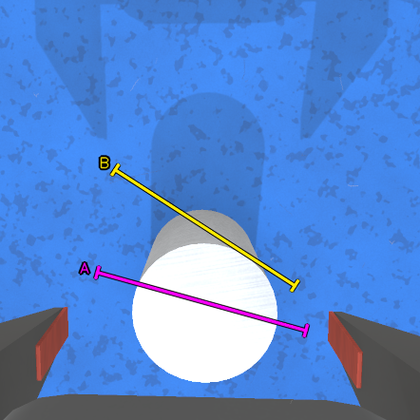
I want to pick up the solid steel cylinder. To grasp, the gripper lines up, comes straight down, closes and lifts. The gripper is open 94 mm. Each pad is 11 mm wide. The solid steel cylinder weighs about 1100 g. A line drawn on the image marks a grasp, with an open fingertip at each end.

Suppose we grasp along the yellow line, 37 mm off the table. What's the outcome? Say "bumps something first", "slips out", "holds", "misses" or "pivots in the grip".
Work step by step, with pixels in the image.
Open fingertips: (115, 169) and (294, 285)
Way in: clear.
The fingers overlap it by 23 mm from their tips.
They meet a corner or a slope.
That's too steep for friction to hold.
Answer: slips out
